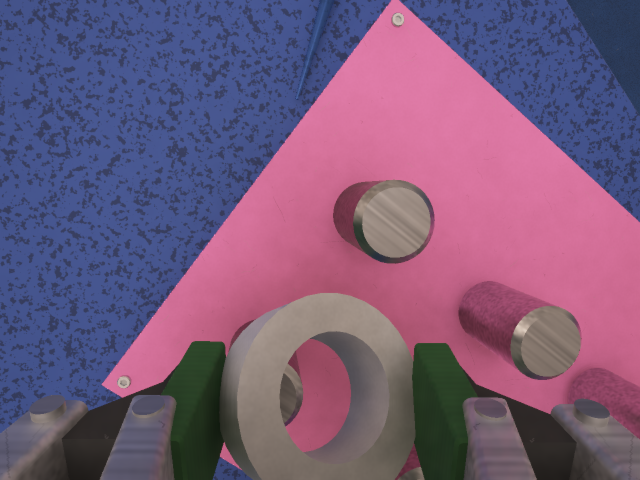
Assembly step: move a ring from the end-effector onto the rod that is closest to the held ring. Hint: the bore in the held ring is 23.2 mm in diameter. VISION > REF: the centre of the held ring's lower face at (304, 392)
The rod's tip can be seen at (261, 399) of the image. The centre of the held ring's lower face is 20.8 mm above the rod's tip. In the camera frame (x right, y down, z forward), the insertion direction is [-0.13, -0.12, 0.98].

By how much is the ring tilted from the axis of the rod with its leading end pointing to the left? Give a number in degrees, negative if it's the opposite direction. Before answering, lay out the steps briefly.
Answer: Leading end at (304, 392)
10 mm back along its center line: (325, 393)
If it were straight, that would be at (309, 417)
The difference has a component of 18.3 px to the right
At about 5.12 px/mm, that's 18.3 / 5.12 = 3.6 mm
Its back end leans asin(3.6 / 10) = 21° that way, so its leading end points to the left
=> 21

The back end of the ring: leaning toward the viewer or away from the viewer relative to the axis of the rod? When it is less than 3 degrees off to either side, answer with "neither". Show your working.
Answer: Leading end at (304, 392)
10 mm back along its center line: (325, 393)
If it were straight, that would be at (309, 417)
The difference has a component of 17.7 px toward the viewer
At about 4.83 px/mm, that's 17.7 / 4.83 = 3.7 mm
Its back end leans asin(3.7 / 10) = 22° that way, so its leading end points away from the viewer
=> Toward

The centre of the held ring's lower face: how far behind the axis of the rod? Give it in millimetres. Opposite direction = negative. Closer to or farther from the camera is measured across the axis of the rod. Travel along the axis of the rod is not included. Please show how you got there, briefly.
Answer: Leading end at (304, 392), rod at (261, 399)
Gap along the axis ≈ 20.8 mm
Pushed straight on, it lands at (297, 355)
Its miss has a component of 40.2 px toward the viewer
Scale that way ≈ 3.57 px/mm
Offset = 40.2 / 3.57 = 11.3 mm
=> -11.3

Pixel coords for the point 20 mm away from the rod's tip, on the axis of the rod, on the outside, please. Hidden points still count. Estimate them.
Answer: (260, 445)
